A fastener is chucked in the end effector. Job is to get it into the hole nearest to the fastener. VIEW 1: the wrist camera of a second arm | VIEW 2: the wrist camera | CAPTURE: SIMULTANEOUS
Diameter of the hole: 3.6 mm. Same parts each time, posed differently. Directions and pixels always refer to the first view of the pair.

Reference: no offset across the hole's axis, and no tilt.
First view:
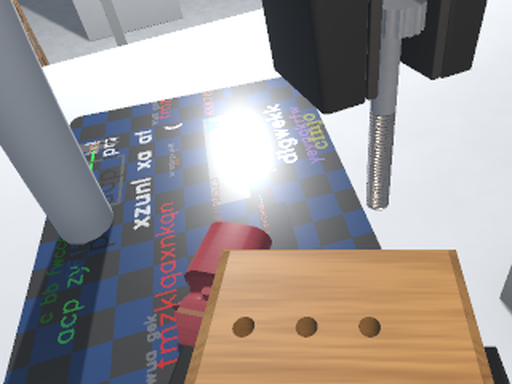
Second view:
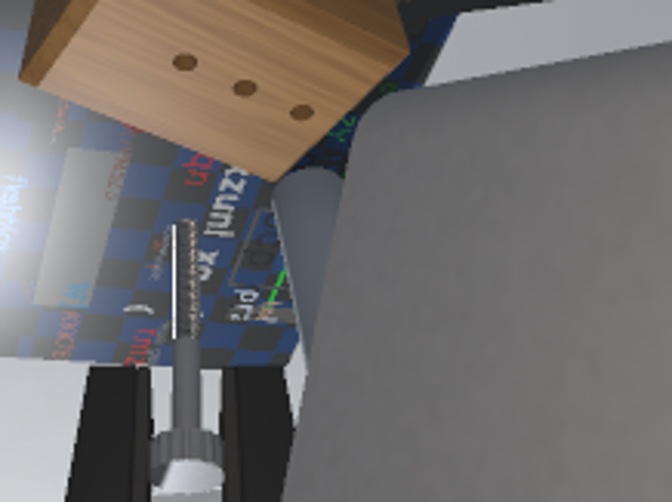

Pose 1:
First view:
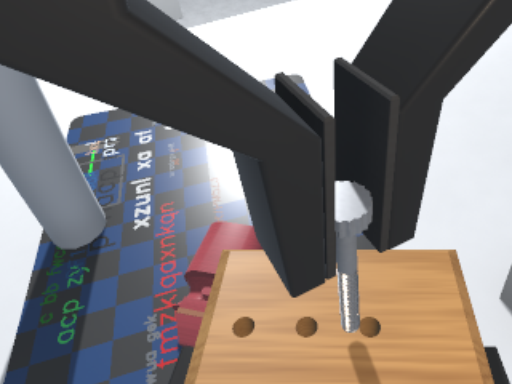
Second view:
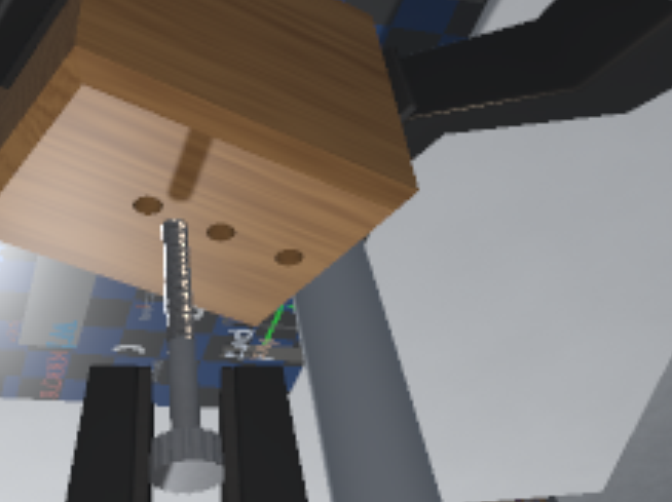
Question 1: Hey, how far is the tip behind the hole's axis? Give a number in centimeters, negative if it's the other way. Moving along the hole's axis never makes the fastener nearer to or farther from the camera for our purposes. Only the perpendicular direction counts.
-0.1
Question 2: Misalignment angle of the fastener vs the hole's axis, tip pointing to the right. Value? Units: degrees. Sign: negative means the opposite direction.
+3
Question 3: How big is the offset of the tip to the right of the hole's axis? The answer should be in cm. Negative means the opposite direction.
-0.3
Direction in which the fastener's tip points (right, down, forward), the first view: [0.05, 0.83, 0.55]

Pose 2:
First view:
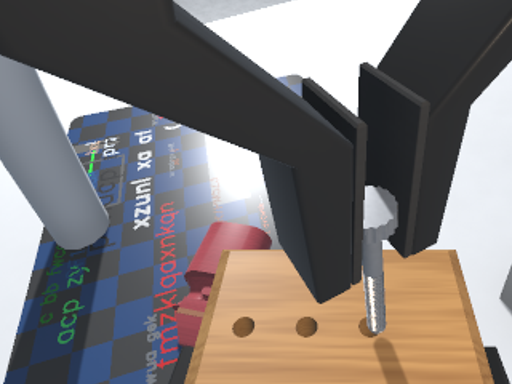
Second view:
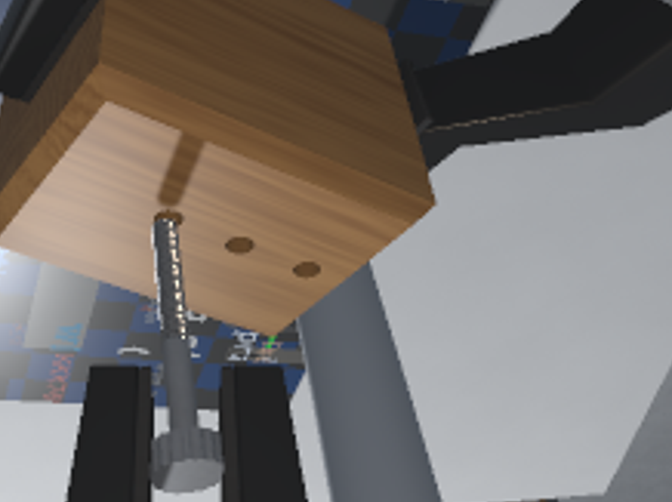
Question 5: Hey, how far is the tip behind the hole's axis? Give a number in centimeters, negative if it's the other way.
-0.1
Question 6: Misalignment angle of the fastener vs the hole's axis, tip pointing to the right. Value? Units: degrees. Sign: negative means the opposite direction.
+5
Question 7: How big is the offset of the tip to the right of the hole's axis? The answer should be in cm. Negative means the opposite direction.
+0.1
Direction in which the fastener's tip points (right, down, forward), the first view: [0.09, 0.82, 0.57]

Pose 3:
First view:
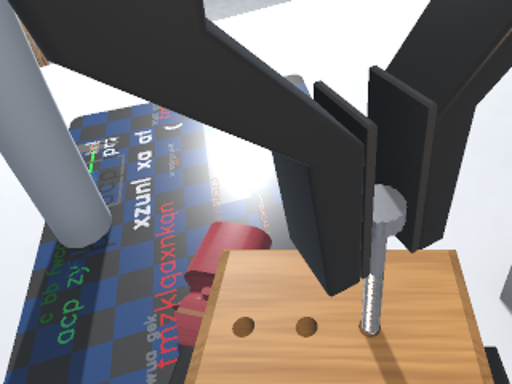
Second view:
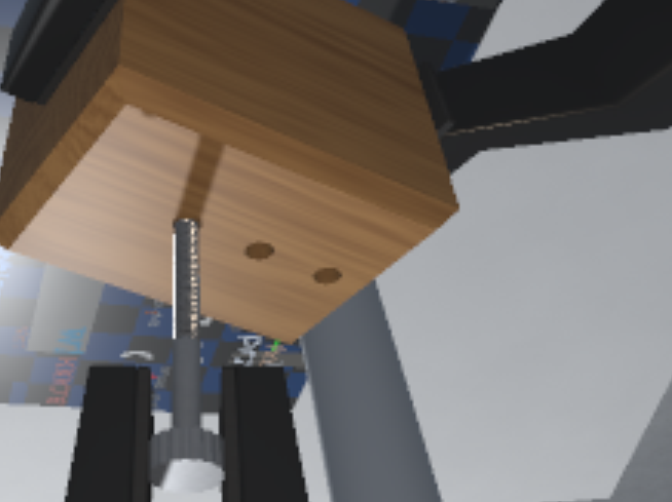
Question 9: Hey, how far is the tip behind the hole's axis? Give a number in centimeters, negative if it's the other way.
0.0
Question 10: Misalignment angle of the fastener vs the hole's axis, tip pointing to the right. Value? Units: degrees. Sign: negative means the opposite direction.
0
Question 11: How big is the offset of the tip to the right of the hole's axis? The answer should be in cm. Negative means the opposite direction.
0.0
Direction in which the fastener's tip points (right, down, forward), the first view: [0.00, 0.85, 0.53]

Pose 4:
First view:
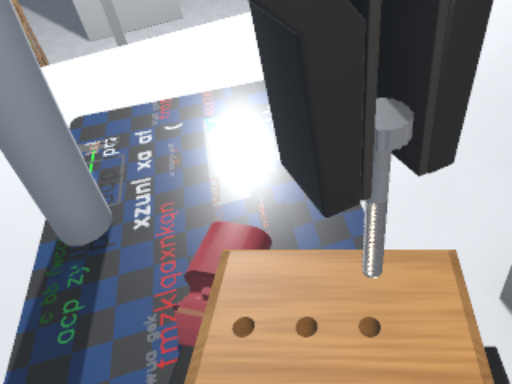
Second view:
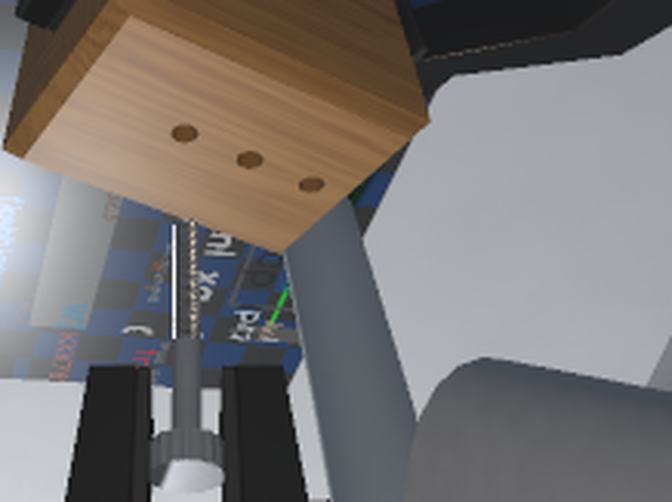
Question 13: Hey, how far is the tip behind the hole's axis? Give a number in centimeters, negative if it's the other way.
0.0
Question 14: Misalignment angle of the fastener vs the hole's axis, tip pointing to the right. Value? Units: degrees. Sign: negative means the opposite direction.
0
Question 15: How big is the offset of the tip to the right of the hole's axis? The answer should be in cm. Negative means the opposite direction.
0.0
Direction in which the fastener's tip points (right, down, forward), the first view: [0.00, 0.85, 0.53]
